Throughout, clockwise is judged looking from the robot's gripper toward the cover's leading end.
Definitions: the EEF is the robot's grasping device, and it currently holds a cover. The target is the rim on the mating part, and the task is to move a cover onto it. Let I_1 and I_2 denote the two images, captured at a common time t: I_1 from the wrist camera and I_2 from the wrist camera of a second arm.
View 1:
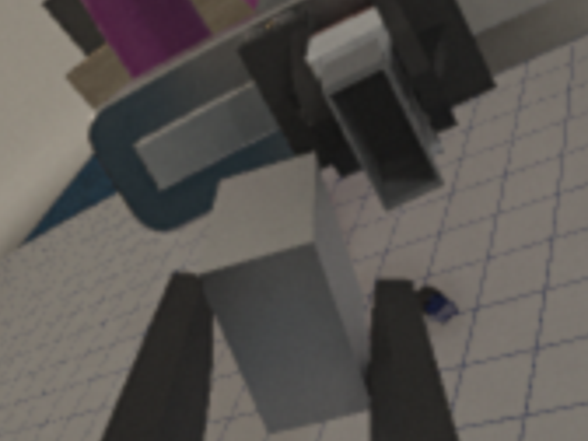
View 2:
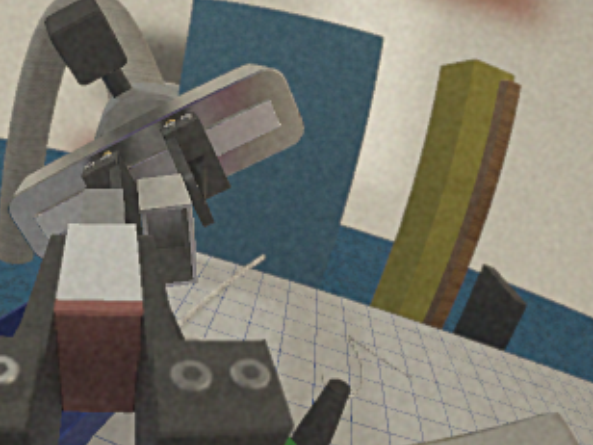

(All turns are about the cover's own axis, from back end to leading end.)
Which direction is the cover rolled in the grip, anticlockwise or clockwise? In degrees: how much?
Anticlockwise, 20°
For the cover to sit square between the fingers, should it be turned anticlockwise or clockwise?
Clockwise
